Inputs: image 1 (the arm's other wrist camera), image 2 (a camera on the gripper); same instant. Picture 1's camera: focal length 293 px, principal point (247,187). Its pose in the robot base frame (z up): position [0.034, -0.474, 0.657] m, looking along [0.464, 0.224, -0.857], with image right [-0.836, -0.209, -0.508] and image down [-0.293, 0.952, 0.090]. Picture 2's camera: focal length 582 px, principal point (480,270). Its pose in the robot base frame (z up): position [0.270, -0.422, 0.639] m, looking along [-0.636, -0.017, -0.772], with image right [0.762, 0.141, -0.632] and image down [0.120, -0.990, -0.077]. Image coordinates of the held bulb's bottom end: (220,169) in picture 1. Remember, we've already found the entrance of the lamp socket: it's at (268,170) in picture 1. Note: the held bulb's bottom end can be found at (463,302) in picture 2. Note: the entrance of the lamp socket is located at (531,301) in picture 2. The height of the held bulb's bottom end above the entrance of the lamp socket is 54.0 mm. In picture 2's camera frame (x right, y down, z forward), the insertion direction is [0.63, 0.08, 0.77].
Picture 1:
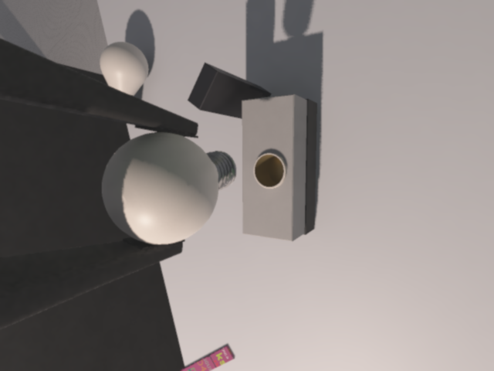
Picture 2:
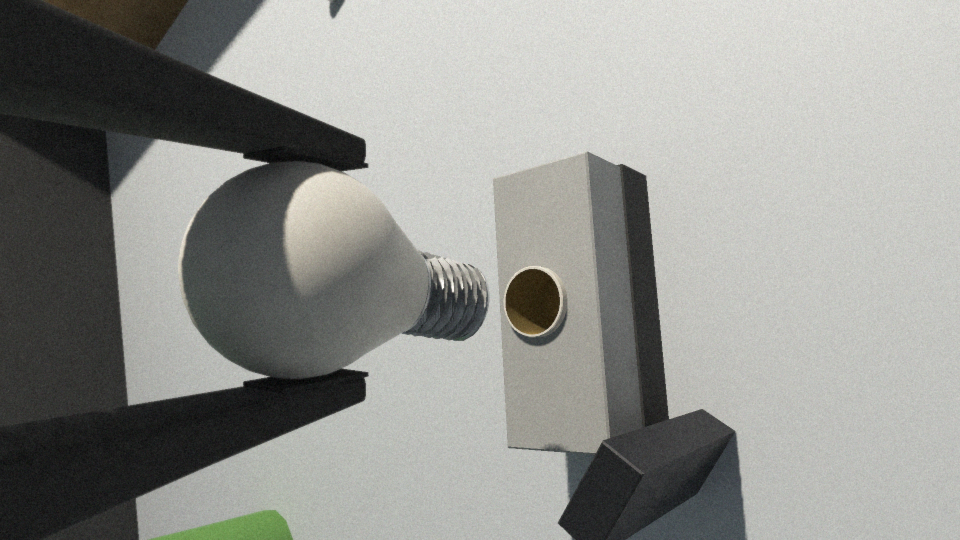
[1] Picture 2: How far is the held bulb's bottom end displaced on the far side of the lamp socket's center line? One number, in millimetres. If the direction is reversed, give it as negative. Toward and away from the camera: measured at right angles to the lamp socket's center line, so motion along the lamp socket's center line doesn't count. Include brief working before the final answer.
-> Picture 2: leading end at (463,302), lamp socket at (531,301)
Picture 1: leading end at (220,169), lamp socket at (268,170)
Let g be the gap along the axis, d the offset away from picture 2's camera, and s the offset downward in picture 2
s ≈ 1.9 mm
In picture 2 it looks 22.1 mm out along the axis: 0.56 g + 0.83 d - 0.01 s = 22.1
In picture 1 it looks 32.4 mm out along the axis: 0.45 g - 0.87 d - 0.22 s = 32.4
Solving: g = 54.0 mm, d = -9.8 mm
Answer: -9.8
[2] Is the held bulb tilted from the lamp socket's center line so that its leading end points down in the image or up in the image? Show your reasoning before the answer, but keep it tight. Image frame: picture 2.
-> Leading end at (463,302)
50 mm back along its center line: (328,275)
If it were straight, that would be at (338,296)
The difference has a component of 20.0 px up in the image
At about 3.77 px/mm, that's 20.0 / 3.77 = 5.3 mm
Its rear end leans asin(5.3 / 50) = 6° that way, so its leading end points down in the image
Answer: Down
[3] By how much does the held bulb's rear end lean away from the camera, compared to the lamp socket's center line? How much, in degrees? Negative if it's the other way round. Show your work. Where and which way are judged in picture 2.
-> If it were straight, the held bulb would be seen about 41° from end-on
It's seen about 48° from end-on
Its rear end leans 48 - 41 = 7° away from the camera, so its leading end points towards the camera
Answer: 7
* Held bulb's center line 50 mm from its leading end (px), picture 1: (174,184)
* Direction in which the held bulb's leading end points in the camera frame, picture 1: [0.41, -0.22, 0.88]
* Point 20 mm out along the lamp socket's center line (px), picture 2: (502,299)
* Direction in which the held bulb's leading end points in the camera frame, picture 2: [0.71, 0.18, 0.68]
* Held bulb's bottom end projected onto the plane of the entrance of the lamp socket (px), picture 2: (552,307)
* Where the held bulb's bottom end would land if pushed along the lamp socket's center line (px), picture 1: (258,166)
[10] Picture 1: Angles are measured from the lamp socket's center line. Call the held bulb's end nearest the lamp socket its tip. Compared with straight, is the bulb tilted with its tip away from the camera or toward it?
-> It's tilted with its tip away from the camera.
